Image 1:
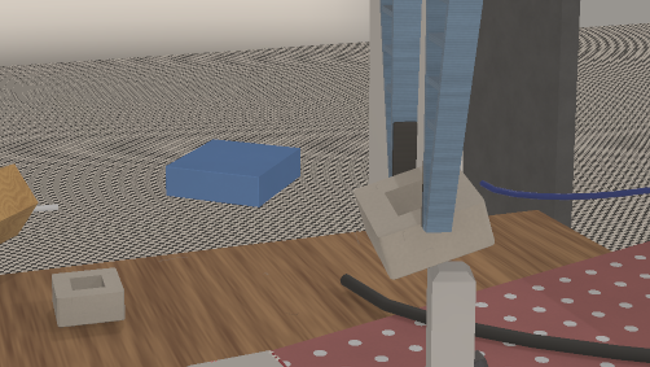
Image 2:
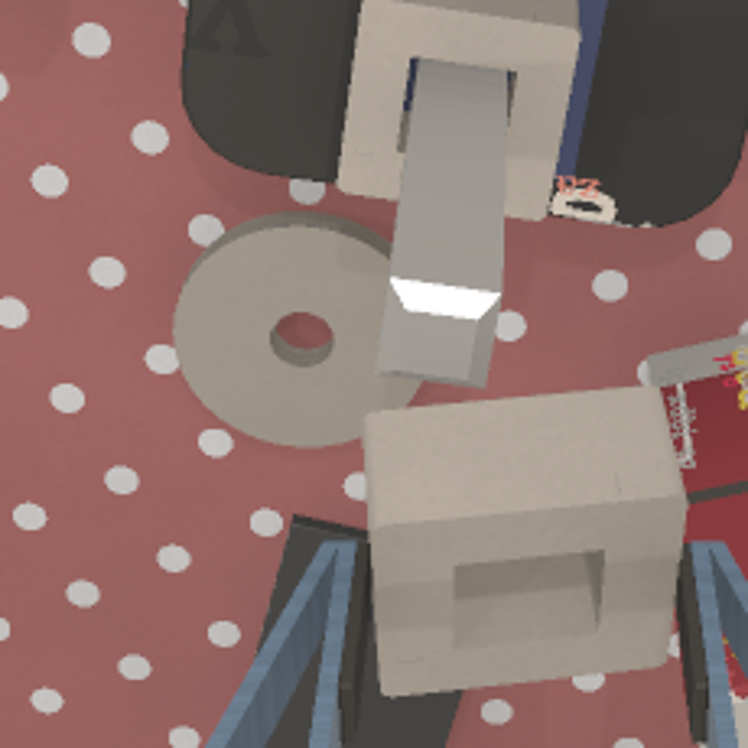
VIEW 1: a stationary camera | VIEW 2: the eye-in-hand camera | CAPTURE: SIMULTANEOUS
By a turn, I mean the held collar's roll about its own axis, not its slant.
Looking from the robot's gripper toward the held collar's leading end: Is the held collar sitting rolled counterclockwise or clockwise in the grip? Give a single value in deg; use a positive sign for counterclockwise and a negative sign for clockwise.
-1
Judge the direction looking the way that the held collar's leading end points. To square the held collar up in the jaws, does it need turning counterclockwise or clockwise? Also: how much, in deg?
1° counterclockwise
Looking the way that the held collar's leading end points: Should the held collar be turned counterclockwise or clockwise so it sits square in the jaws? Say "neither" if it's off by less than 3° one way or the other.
neither
